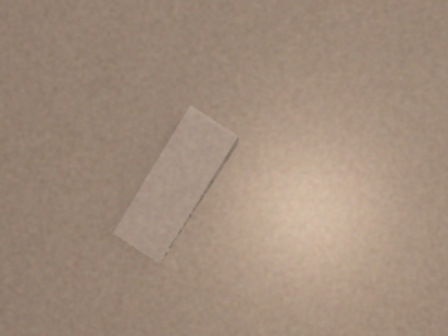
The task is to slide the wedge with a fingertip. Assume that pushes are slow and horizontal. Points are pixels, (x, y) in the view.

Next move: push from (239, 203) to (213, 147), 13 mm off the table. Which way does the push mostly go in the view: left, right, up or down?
up

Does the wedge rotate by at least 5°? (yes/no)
yes
